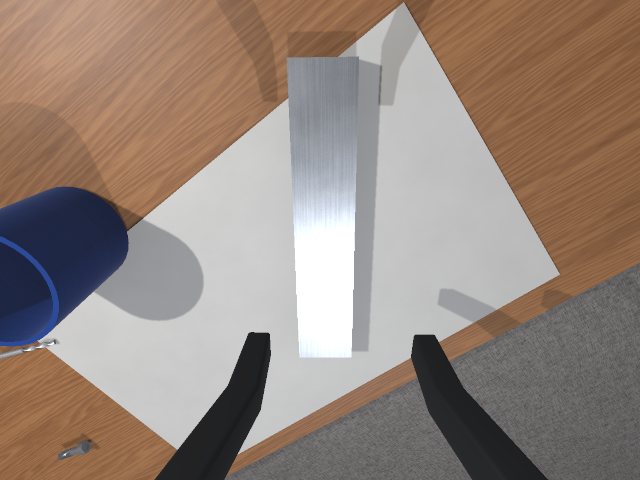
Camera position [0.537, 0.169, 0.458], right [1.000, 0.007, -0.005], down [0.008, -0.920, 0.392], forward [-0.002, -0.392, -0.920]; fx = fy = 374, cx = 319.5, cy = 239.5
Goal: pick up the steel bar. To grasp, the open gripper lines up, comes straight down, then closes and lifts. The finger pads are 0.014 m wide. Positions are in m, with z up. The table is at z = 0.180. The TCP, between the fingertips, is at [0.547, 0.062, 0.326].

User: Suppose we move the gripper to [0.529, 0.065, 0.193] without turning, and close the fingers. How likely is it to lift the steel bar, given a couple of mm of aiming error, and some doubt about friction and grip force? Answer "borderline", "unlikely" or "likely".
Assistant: unlikely
